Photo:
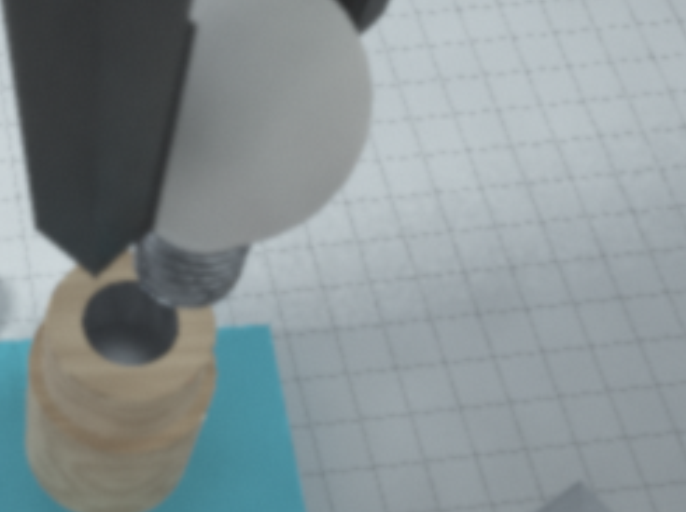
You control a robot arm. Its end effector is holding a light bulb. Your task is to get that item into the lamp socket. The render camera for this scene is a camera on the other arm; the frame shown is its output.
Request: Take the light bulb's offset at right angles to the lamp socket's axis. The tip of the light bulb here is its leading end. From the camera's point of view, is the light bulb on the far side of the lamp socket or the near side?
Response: The near side
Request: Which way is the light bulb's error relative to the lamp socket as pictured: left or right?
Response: Right
